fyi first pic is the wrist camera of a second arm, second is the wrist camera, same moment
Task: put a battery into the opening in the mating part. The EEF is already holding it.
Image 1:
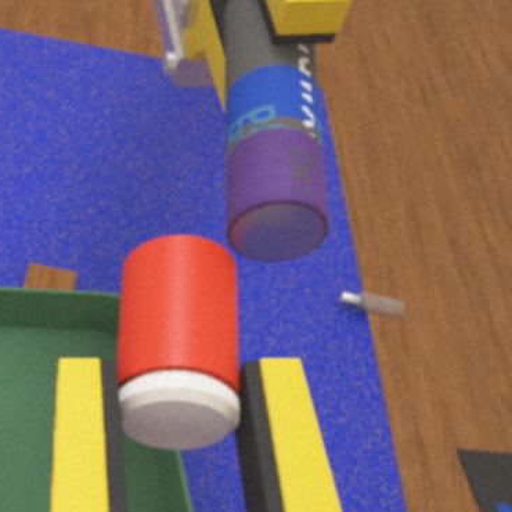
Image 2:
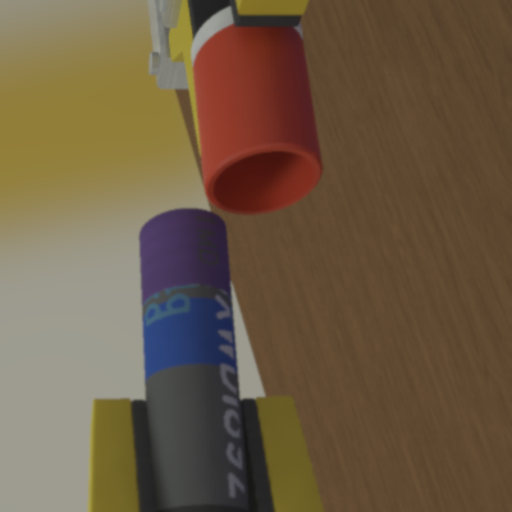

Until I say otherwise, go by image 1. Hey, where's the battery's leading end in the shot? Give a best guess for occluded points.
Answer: (277, 233)
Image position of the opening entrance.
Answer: (178, 269)
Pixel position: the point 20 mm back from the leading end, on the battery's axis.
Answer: (272, 132)
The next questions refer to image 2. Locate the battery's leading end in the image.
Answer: (182, 231)
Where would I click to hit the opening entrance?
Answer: (262, 183)
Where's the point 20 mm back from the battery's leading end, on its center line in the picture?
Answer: (188, 341)
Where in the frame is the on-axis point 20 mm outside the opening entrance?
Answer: (277, 302)
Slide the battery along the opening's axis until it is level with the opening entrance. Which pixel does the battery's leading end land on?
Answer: (182, 229)
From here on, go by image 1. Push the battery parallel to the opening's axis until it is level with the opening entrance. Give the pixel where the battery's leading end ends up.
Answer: (277, 235)
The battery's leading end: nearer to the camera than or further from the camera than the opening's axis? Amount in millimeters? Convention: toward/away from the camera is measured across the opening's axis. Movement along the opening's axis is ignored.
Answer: Nearer, 7.0 mm
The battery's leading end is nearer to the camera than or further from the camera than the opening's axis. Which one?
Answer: Nearer
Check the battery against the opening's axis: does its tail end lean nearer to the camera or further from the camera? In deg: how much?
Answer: Nearer, 1°
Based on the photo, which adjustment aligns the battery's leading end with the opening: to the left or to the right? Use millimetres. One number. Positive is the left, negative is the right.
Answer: 14.3
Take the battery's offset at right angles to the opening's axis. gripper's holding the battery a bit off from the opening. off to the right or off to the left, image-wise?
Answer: to the right
